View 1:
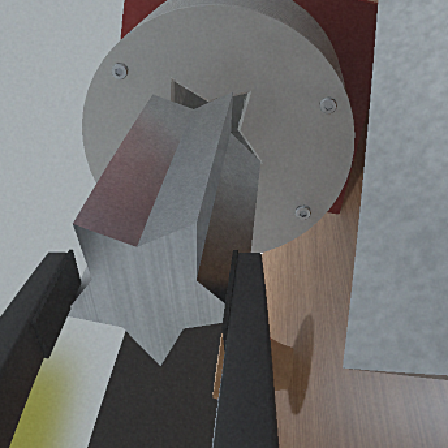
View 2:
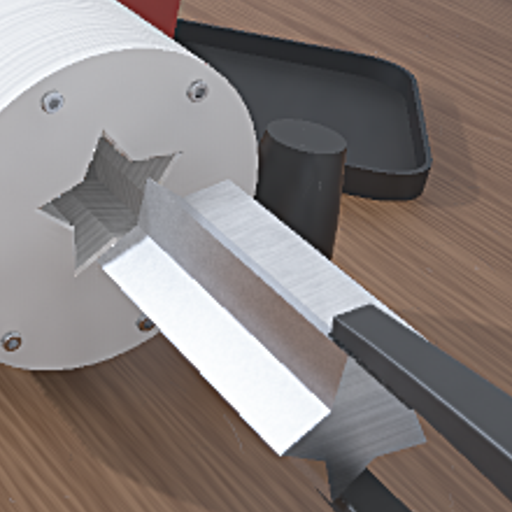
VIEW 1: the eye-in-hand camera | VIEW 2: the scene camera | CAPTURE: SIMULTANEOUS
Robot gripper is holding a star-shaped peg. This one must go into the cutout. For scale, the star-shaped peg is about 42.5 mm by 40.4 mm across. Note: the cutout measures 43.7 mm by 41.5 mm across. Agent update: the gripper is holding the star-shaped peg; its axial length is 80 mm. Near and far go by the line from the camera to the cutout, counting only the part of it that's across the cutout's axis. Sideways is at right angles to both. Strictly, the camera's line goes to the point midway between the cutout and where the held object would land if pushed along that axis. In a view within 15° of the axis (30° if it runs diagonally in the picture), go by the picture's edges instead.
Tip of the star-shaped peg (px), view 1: (196, 143)
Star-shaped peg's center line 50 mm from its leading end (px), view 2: (282, 344)
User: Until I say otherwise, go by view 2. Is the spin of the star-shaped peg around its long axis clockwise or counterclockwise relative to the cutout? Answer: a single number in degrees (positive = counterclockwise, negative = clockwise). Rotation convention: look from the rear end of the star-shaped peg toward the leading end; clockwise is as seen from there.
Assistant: 11.3
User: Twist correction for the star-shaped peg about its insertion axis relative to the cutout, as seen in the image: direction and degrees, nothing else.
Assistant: clockwise 11.3°
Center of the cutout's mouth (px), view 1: (203, 134)
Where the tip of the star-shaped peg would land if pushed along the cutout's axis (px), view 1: (205, 120)
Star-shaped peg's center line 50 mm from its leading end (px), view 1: (169, 222)
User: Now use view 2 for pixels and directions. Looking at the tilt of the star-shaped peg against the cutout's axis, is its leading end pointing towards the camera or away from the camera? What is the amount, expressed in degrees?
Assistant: 0.0°
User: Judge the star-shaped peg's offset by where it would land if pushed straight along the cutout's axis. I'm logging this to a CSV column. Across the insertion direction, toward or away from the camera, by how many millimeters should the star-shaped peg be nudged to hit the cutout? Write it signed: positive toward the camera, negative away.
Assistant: 3.9
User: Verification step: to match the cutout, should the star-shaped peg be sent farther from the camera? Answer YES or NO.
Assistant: NO
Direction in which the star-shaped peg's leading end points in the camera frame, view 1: [0.00, -0.53, 0.85]
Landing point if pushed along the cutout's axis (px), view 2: (129, 200)
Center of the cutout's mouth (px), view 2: (112, 203)
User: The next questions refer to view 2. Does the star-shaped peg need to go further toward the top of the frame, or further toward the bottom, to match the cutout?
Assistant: Further toward the bottom
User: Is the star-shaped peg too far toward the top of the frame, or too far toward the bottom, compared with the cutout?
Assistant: Too far toward the top
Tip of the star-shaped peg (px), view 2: (169, 237)
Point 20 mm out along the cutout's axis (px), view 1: (196, 157)
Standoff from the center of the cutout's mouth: 20.9 mm
